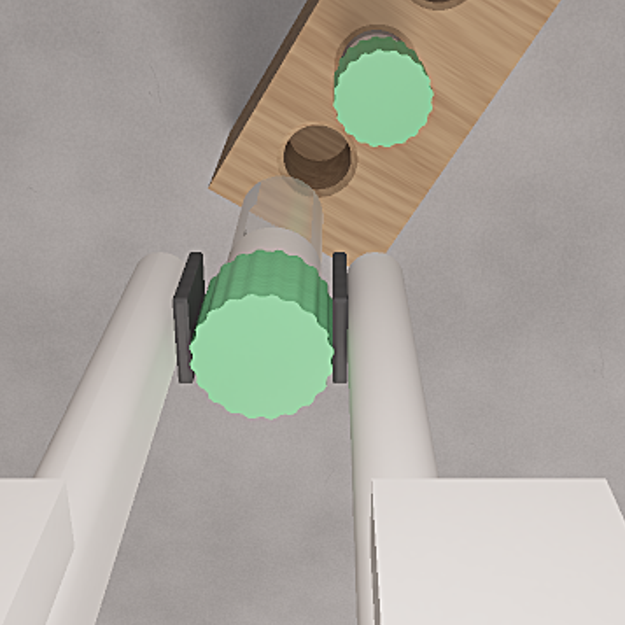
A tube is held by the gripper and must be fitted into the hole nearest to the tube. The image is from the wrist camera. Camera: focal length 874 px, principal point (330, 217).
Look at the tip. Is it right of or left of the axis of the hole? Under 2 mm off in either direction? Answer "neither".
left
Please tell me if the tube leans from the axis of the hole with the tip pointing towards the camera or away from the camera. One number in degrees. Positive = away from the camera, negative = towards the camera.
0
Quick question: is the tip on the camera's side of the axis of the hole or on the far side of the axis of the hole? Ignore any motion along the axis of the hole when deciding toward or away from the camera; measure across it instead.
camera's side
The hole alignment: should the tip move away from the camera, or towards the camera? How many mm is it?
1.8 mm away
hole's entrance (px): (317, 159)
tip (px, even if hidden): (282, 212)
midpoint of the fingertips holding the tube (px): (269, 290)
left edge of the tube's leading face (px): (245, 208)
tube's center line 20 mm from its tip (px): (275, 259)
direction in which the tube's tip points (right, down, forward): [0.00, -0.37, 0.93]
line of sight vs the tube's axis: 22°
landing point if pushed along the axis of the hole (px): (291, 149)
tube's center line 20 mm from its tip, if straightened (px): (275, 259)
